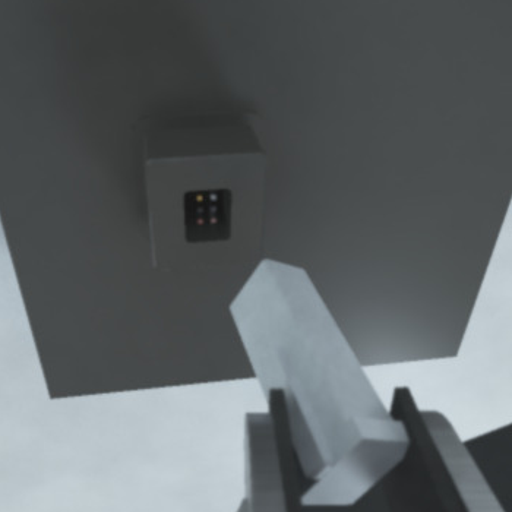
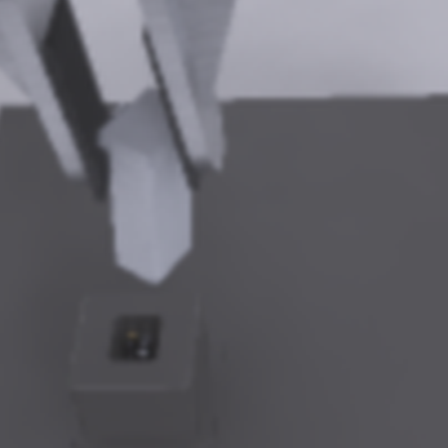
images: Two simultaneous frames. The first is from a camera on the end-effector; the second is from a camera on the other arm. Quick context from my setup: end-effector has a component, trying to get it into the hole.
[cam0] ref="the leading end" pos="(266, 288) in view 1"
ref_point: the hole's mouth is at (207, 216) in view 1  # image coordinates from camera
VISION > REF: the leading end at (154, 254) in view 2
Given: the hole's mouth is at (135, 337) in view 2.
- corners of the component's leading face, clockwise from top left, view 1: (263, 256), (305, 268), (269, 316), (227, 307)
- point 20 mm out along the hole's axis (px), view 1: (227, 307)
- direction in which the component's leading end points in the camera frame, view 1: [-0.26, -0.60, 0.76]
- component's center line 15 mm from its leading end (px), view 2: (150, 173)
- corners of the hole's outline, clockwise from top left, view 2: (114, 316), (162, 315), (156, 360), (107, 361)
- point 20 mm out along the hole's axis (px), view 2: (109, 230)
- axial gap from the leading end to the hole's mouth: 16 mm
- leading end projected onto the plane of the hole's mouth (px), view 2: (172, 340)
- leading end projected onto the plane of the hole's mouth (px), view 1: (243, 218)

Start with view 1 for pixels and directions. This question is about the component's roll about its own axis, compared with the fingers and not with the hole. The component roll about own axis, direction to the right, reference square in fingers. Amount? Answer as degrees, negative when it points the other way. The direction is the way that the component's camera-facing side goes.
31

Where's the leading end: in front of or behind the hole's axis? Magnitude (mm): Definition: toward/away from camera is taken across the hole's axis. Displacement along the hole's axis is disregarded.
2 mm behind

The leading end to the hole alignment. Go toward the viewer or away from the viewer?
toward

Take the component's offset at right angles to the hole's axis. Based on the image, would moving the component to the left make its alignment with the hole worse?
No

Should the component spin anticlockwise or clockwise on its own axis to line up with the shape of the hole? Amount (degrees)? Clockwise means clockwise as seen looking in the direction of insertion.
29° anticlockwise

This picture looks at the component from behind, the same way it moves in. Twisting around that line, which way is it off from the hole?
Clockwise.

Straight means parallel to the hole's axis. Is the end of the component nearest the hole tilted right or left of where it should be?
left

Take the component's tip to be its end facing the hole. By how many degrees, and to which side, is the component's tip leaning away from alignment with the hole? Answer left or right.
7 degrees, left

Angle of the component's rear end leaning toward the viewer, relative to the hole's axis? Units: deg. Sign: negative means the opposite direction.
-7

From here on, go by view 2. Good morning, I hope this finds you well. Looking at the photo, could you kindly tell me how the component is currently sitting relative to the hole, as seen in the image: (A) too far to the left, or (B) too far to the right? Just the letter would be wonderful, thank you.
B

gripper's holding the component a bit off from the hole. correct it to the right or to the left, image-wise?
to the left
